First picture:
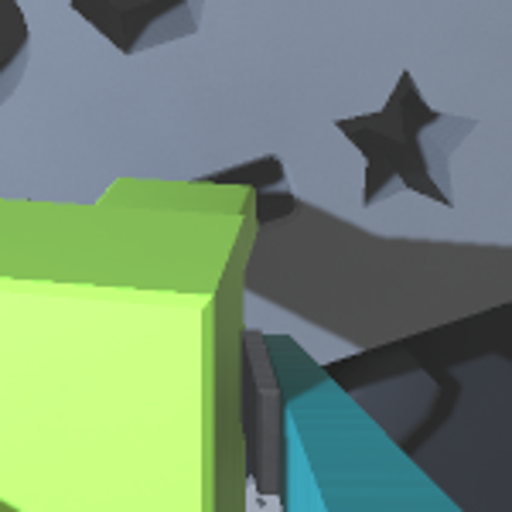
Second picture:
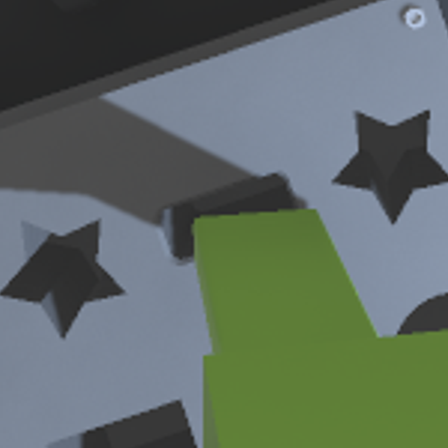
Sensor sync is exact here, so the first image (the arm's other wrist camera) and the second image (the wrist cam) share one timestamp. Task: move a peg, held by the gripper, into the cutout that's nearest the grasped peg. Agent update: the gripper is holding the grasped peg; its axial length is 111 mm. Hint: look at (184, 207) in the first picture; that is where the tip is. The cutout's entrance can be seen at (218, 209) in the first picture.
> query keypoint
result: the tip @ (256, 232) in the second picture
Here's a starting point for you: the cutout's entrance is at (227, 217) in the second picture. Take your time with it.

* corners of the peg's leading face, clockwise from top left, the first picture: (118, 180), (252, 189), (253, 235), (117, 225)
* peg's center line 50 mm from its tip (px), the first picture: (136, 290)
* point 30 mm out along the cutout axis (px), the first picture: (237, 278)
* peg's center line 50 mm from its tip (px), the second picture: (298, 359)
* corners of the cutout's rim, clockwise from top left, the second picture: (155, 213), (281, 171), (298, 221), (173, 263)
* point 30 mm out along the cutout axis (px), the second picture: (209, 265)
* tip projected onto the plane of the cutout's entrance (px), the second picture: (258, 226)
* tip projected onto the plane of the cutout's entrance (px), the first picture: (182, 198)
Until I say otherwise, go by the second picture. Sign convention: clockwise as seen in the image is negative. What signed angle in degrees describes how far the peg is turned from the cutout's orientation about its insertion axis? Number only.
-18.7
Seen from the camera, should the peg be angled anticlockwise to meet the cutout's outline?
Yes
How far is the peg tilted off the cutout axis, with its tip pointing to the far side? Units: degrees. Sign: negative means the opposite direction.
-2.9
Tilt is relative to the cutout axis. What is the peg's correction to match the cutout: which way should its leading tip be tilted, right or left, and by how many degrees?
Right, 13.8 degrees
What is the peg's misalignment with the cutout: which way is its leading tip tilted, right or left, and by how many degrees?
Left, 13.8 degrees
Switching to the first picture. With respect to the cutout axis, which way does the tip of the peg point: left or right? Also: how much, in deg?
right, 10.3°
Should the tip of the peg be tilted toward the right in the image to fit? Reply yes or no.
no
